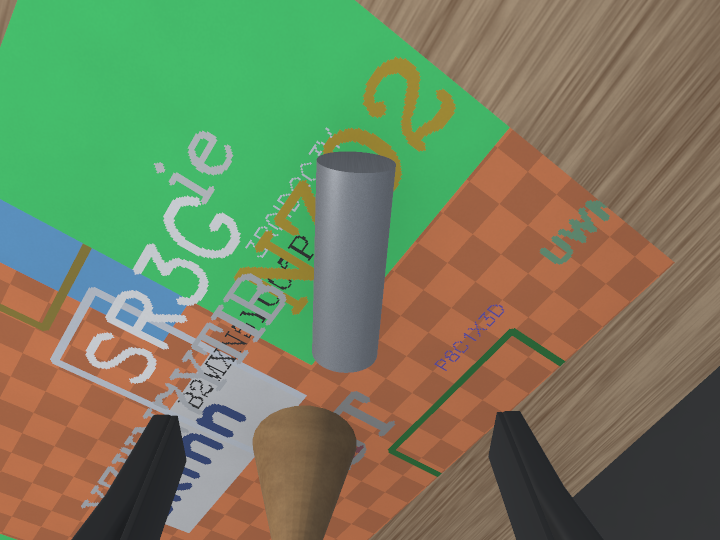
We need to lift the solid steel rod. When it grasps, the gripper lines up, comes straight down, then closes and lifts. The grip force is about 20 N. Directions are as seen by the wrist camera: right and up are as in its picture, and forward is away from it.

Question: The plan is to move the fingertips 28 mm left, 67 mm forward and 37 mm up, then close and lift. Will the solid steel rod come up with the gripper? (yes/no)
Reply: no

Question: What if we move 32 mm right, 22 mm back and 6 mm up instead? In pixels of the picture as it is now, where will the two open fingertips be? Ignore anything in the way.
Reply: [327, 446] and [711, 441]

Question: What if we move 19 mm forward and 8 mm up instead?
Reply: [210, 378] and [472, 376]

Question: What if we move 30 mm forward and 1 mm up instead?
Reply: [221, 396] and [463, 394]

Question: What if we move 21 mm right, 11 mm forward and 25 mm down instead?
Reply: [289, 528] and [568, 522]

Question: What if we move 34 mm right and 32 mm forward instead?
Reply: [344, 399] and [580, 396]
